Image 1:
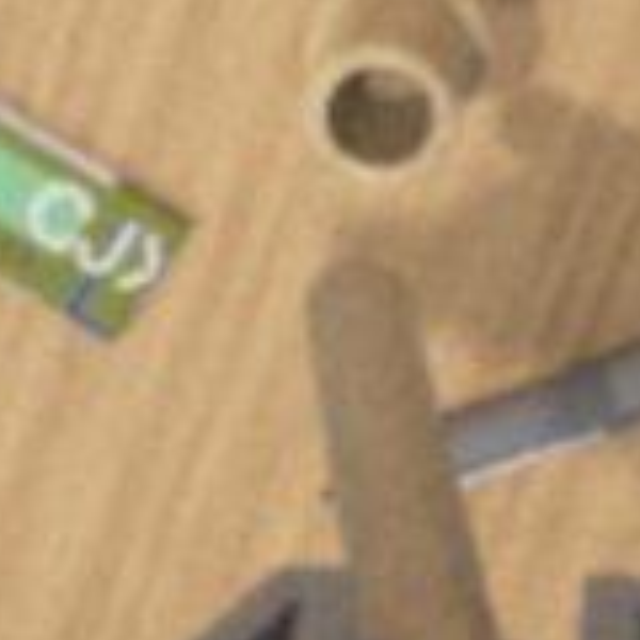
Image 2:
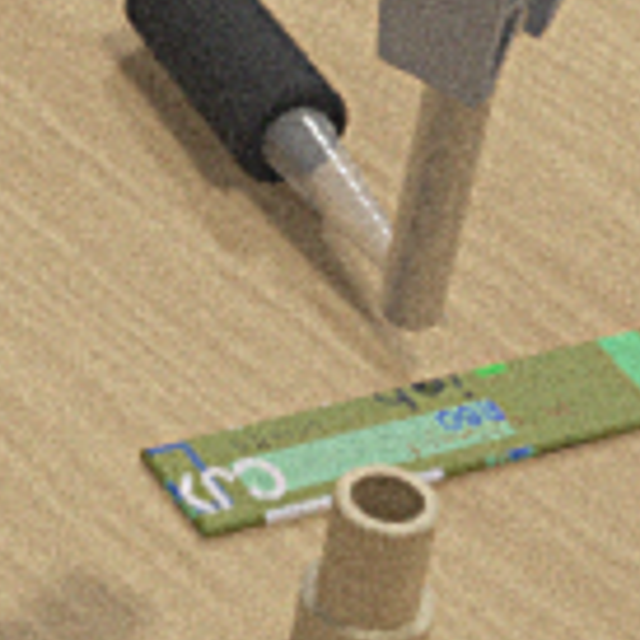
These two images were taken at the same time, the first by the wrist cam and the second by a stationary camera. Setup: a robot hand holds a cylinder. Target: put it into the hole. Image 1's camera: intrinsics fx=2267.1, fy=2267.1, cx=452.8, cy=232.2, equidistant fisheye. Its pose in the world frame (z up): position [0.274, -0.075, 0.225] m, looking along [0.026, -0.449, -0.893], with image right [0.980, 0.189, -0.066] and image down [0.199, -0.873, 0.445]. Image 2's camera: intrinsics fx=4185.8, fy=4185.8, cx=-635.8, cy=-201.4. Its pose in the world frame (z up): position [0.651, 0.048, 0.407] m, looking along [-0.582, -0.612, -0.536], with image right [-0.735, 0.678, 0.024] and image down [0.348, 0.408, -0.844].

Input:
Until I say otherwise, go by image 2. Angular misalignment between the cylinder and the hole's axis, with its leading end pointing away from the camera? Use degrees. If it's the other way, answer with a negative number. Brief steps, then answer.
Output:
If it were straight, the cylinder would be seen about 52° from end-on
It's seen about 41° from end-on
Its tail end leans 52 - 41 = 11° closer to the camera, so its leading end points farther from the camera
So: 11
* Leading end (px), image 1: (356, 308)
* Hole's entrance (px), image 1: (379, 117)
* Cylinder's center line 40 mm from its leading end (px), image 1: (414, 580)
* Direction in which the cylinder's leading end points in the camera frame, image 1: [-0.12, -0.37, 0.92]
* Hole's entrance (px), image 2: (387, 498)
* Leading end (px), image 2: (410, 305)
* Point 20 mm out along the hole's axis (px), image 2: (411, 378)
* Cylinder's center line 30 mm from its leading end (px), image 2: (446, 145)
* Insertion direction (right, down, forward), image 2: [-0.02, 0.84, 0.54]
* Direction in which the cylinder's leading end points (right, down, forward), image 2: [0.03, 0.72, 0.69]
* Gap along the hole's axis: 31.9 mm
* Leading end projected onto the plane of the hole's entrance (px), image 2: (371, 498)
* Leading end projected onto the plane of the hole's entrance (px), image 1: (394, 135)
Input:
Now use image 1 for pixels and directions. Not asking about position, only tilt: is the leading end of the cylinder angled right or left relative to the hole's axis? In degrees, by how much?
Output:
Left, 10 deg
